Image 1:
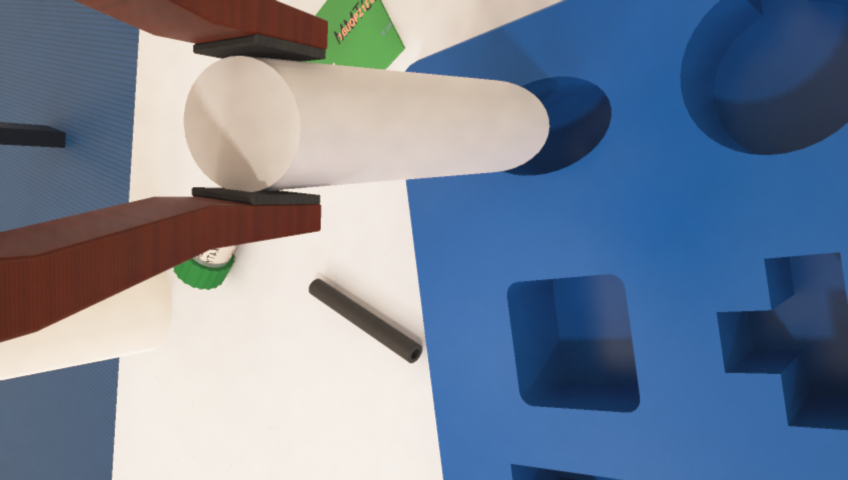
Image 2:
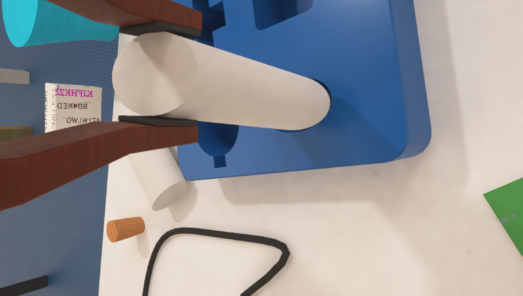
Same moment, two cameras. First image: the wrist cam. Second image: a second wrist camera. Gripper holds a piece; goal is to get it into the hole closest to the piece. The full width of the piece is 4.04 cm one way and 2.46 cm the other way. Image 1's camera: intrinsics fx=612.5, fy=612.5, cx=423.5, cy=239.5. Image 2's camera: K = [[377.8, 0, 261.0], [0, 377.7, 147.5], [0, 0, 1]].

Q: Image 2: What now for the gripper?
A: Tilt the piece's tail end 5° down in the image and 3° away from the camera, pivoting on its leading end. Turn it 14° counterclockwise, as seen from its tail end. Move the piece 1 mm down in the image and 8 mm away from the camera. Then slide it straight in.
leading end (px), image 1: (484, 126)
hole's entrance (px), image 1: (540, 127)
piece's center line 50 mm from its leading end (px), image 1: (341, 126)
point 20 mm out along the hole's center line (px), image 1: (500, 120)
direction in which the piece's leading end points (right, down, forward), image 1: [0.68, -0.13, 0.72]
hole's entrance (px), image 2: (294, 105)
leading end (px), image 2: (289, 102)
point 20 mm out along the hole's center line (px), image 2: (269, 104)
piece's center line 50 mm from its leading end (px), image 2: (211, 86)
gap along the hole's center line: 15 mm
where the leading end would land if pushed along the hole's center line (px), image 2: (308, 103)
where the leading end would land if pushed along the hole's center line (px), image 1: (514, 131)
